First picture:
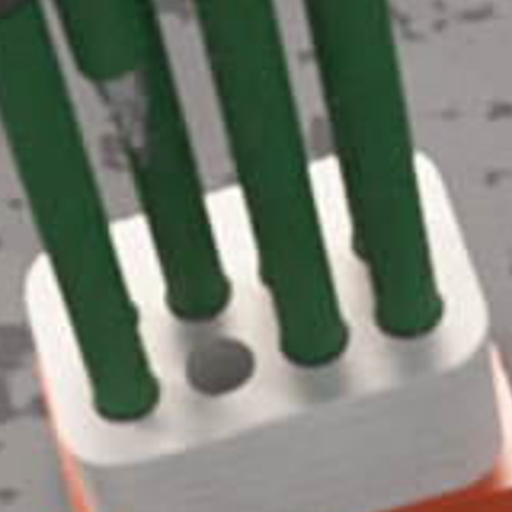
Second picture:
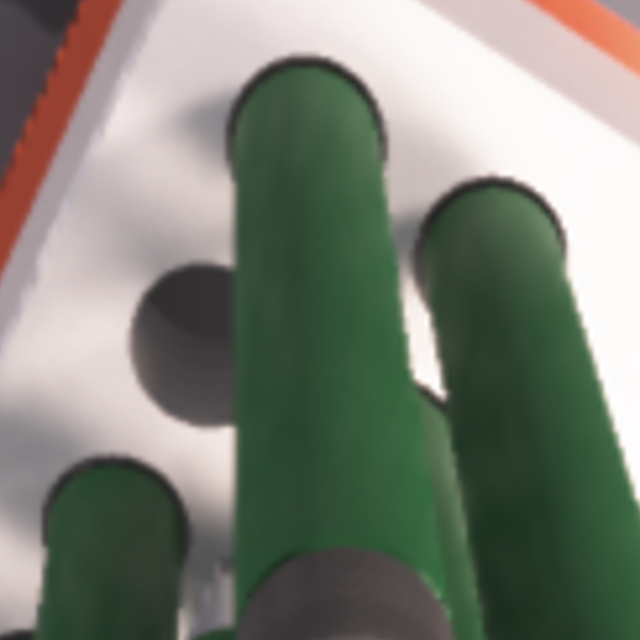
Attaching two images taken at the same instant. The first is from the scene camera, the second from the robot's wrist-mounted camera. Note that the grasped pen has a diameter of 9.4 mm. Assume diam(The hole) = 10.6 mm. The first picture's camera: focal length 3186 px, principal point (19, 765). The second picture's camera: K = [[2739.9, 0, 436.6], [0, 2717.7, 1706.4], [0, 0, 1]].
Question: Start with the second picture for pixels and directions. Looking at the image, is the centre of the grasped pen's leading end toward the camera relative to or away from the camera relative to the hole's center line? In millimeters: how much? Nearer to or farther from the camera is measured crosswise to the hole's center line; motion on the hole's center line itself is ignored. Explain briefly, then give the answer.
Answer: The second picture: leading end at (225, 565), hole at (207, 347)
The first picture: leading end at (146, 166), hole at (220, 366)
Let g be the gap along the axis, d the offset away from the second picture's camera, and s the offset to the right in the second picture
s ≈ 1.3 mm
In the second picture it looks 10.8 mm out along the axis: 0.28 g + 0.96 d - 0.01 s = 10.8
In the first picture it looks 27.9 mm out along the axis: 0.62 g + 0.36 d + 0.7 s = 27.9
Solving: g = 44.5 mm, d = -1.7 mm
Answer: 1.7 mm toward

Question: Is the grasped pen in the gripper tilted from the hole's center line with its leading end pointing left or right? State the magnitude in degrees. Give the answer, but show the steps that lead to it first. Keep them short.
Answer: Leading end at (225, 565)
10 mm back along its center line: (232, 633)
If it were straight, that would be at (225, 635)
The difference has a component of 7.9 px right
At about 19.05 px/mm, that's 7.9 / 19.05 = 0.4 mm
Its back end leans asin(0.4 / 10) = 2° that way, so its leading end points left
Answer: 2° left

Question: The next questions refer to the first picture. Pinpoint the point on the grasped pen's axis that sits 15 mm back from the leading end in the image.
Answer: (121, 88)

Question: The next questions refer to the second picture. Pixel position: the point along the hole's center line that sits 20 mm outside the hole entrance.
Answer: (204, 447)

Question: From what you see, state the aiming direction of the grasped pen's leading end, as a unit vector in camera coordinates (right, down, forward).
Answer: [-0.10, -0.67, 0.74]

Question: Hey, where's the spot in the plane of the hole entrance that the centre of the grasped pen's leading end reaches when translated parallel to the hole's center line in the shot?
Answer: (226, 319)

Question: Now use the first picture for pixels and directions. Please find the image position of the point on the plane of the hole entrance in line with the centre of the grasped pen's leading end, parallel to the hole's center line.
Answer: (204, 368)

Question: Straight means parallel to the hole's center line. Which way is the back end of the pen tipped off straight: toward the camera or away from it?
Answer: The back end is tipped away from the camera.
